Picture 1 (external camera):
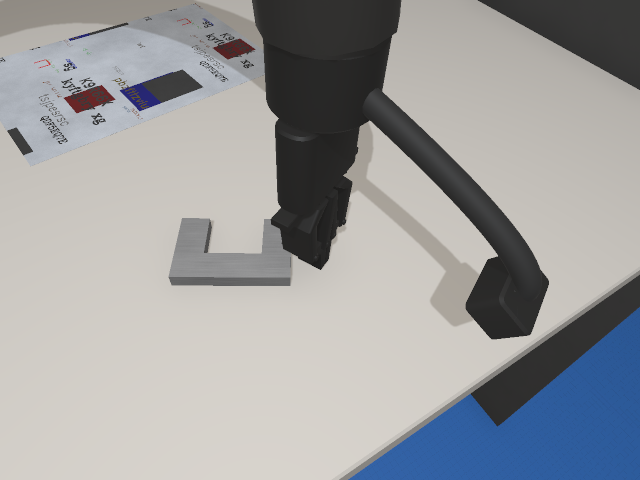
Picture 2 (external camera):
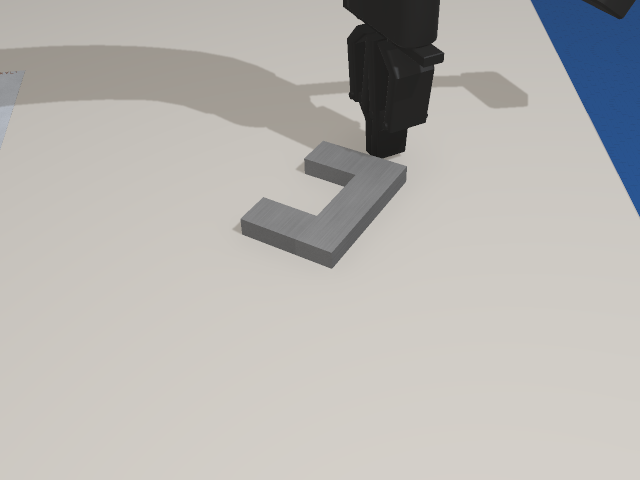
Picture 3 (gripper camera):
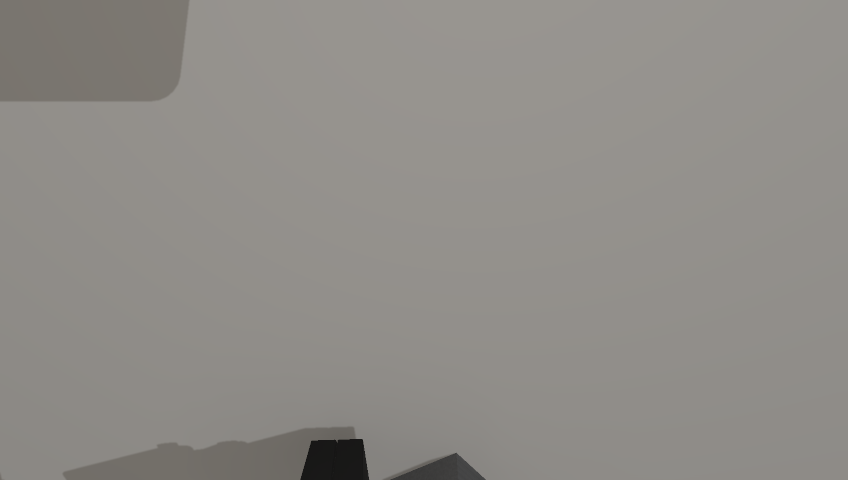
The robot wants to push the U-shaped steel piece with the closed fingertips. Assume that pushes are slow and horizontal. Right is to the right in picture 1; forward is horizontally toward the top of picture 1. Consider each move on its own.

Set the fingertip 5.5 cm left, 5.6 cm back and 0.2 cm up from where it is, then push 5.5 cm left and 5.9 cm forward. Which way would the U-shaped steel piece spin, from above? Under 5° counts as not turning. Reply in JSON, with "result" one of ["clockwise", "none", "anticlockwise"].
{"result": "clockwise"}

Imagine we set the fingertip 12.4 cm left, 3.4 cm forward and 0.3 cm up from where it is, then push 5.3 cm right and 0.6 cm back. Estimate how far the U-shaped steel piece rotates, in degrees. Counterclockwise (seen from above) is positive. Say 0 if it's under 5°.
-28

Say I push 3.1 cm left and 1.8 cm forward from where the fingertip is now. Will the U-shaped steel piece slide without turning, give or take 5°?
No

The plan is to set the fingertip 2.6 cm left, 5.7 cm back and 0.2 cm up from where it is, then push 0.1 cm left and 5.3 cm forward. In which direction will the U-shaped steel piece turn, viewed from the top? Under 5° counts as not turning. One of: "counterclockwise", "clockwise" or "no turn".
counterclockwise

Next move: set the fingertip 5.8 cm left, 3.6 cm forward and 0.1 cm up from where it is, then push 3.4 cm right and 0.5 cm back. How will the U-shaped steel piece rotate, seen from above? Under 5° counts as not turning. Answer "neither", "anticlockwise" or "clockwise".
clockwise

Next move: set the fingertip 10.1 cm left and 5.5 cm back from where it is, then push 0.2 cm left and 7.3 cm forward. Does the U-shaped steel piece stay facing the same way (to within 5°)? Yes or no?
No

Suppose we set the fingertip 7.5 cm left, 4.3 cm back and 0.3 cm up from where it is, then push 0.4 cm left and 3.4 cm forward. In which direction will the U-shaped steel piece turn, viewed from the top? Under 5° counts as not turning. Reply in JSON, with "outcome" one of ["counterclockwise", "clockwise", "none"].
{"outcome": "clockwise"}

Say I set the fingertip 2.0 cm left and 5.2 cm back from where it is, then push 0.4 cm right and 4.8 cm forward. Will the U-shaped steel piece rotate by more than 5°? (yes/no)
yes

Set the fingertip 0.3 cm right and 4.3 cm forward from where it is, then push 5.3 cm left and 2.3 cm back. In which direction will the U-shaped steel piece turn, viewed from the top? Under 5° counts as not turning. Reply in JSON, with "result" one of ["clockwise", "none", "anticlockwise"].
{"result": "anticlockwise"}

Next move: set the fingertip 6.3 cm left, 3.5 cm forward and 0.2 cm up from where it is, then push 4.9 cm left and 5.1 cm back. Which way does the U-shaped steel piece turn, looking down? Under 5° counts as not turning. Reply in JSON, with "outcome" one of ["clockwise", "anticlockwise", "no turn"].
{"outcome": "anticlockwise"}
